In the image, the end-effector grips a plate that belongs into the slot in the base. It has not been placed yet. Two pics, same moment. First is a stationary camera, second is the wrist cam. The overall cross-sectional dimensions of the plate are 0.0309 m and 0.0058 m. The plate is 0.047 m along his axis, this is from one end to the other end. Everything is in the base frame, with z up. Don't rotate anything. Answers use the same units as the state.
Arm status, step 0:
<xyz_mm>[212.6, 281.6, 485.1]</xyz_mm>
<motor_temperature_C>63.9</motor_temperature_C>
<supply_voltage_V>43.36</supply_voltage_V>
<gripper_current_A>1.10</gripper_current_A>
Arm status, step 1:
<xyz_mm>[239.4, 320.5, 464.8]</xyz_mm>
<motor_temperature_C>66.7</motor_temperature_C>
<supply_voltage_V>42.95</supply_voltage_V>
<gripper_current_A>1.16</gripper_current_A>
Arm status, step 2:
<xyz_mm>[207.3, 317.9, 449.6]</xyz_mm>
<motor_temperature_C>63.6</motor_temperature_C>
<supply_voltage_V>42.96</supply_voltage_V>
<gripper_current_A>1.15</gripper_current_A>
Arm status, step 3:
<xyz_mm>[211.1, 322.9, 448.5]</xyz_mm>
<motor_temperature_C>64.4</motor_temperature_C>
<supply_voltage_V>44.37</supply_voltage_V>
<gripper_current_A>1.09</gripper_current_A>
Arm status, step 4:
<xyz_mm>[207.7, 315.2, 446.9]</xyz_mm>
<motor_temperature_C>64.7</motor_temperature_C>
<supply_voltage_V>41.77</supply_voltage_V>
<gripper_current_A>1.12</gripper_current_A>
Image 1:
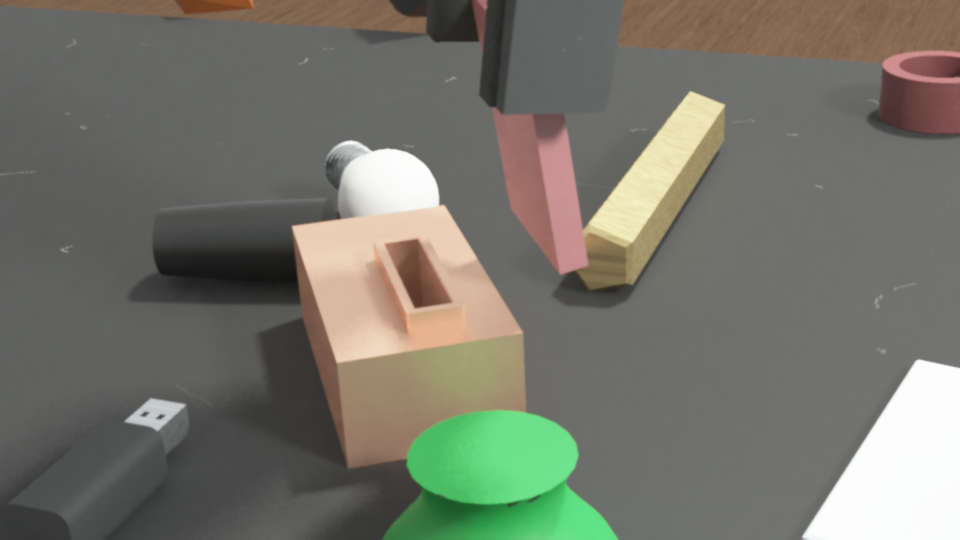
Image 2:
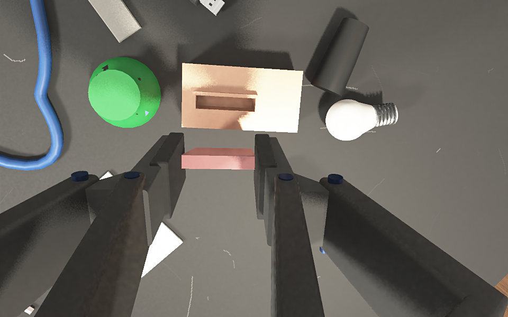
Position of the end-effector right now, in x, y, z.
[207.7, 315.2, 446.9]

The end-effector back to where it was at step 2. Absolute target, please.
[207.3, 317.9, 449.6]
